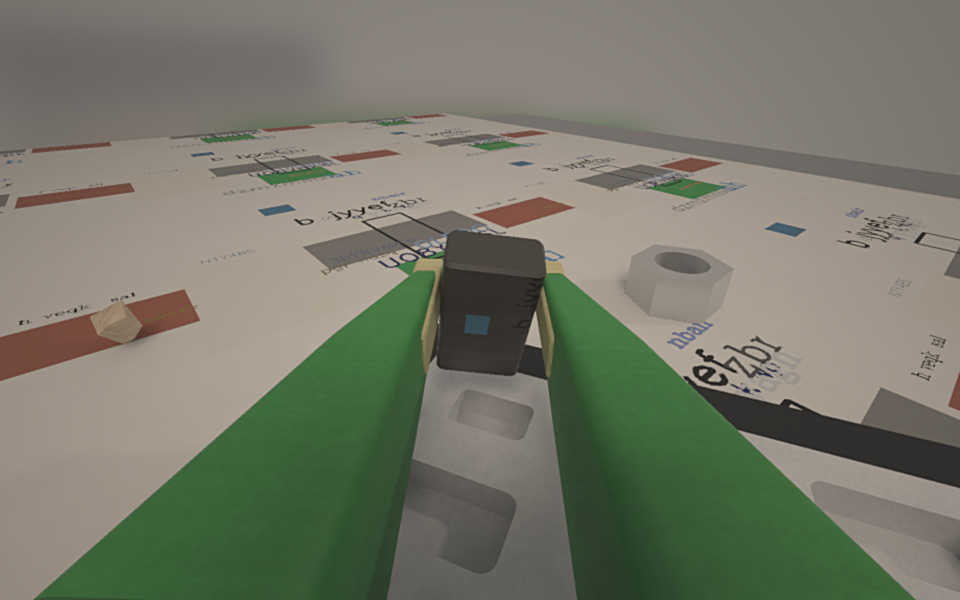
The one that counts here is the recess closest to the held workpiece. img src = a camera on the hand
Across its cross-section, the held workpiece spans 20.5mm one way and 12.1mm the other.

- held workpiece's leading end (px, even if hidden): x=477, y=355
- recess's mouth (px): x=490, y=412
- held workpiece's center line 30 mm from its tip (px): x=492, y=268
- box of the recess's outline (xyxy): [444, 387, 536, 442]
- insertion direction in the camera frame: [-0.01, 0.87, 0.50]
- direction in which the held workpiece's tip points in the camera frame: [-0.11, 0.70, 0.71]
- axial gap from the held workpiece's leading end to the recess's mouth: 15 mm
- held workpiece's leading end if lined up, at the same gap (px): x=492, y=368
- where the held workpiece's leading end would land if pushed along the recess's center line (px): x=477, y=398
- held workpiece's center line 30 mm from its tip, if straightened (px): x=478, y=247
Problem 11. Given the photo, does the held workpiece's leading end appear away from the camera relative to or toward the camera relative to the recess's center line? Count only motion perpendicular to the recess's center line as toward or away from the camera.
away
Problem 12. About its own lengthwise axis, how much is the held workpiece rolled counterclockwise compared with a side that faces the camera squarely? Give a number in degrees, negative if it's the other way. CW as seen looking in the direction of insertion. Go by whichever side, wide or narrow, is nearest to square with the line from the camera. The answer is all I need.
5
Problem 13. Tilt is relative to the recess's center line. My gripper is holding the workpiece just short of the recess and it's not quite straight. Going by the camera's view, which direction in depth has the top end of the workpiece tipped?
Toward the camera
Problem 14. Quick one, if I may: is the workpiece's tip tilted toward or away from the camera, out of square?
Away
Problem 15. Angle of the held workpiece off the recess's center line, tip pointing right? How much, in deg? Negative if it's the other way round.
-6
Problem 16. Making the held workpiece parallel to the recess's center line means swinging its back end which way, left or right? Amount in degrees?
left, 6°
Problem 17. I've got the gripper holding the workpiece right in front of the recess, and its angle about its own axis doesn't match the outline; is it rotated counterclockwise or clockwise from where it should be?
It's rotated 21° counterclockwise from where it should be.
